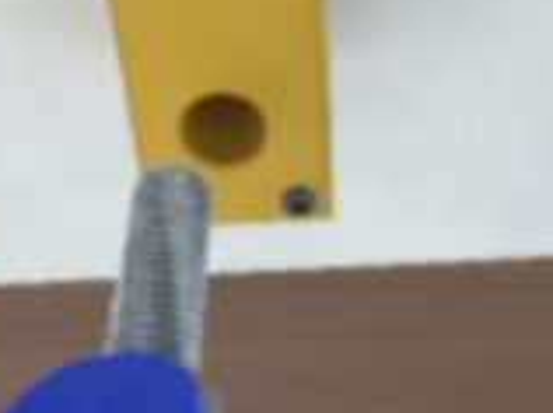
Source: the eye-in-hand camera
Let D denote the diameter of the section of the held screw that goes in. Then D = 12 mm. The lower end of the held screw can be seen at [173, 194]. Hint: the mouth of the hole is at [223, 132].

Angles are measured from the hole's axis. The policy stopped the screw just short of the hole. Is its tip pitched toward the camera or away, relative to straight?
Its tip is pitched toward the camera.
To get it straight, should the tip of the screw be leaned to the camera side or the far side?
Lean it 3° to the far side.
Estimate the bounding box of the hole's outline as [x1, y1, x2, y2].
[179, 95, 266, 168]
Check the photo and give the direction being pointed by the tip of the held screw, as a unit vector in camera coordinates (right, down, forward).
[0.03, -0.73, 0.68]
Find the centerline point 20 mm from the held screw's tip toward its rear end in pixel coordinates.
[161, 290]
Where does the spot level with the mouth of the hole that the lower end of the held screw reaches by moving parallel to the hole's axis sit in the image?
[181, 124]
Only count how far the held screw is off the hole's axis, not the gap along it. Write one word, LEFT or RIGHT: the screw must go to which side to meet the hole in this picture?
RIGHT
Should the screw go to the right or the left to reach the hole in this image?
The right
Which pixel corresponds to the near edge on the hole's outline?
[227, 95]
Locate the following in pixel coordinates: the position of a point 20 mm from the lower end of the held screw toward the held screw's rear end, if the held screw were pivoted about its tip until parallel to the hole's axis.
[163, 284]
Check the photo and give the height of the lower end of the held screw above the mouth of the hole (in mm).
18.0
